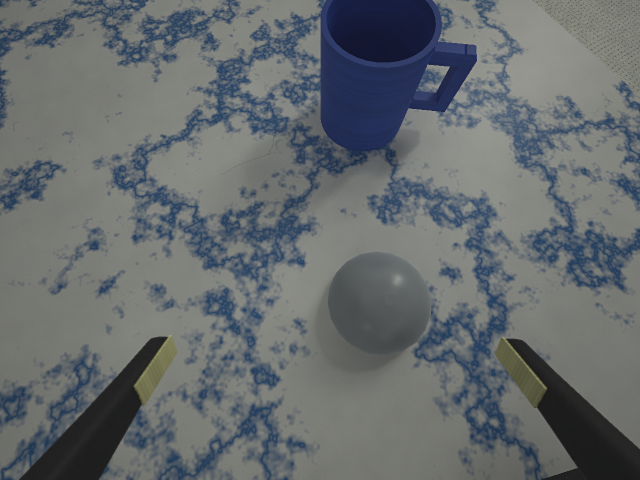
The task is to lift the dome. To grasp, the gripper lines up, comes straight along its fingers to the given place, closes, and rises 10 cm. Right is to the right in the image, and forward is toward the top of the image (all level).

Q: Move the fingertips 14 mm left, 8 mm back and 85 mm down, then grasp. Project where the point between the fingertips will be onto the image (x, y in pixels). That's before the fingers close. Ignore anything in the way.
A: [307, 339]

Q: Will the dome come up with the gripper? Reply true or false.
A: false
